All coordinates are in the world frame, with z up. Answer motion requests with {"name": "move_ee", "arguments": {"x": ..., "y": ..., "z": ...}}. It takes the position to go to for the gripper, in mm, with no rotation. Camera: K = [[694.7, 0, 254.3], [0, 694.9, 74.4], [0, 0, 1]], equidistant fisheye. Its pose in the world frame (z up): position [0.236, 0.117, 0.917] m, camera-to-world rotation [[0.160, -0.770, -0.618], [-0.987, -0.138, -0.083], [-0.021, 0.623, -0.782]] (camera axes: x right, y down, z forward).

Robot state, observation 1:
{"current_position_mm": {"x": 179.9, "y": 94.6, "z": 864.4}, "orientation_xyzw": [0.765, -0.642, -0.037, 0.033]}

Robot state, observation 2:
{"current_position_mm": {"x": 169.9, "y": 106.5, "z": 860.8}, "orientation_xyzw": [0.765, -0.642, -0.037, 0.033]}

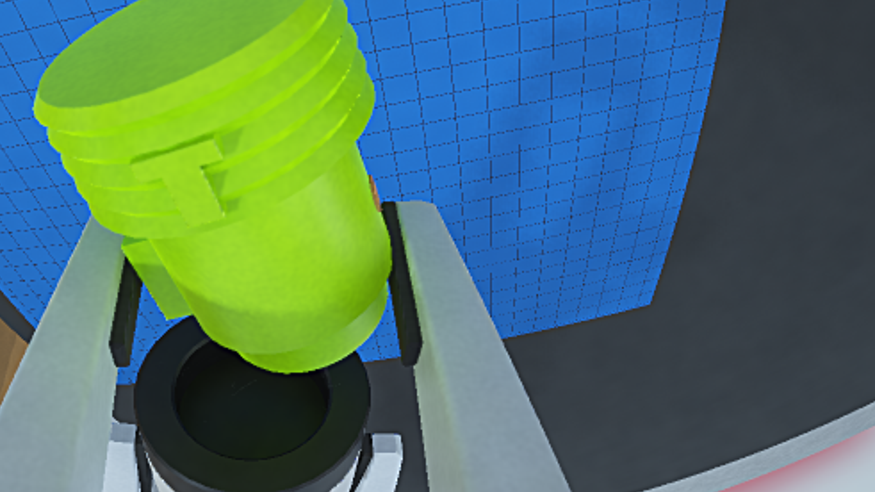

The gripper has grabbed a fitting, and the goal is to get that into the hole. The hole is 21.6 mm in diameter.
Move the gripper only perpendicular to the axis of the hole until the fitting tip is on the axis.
{"name": "move_ee", "arguments": {"x": 168.9, "y": 113.9, "z": 864.2}}
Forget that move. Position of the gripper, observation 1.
{"x": 179.9, "y": 94.6, "z": 864.4}
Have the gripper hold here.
{"name": "move_ee", "arguments": {"x": 169.9, "y": 106.5, "z": 860.8}}
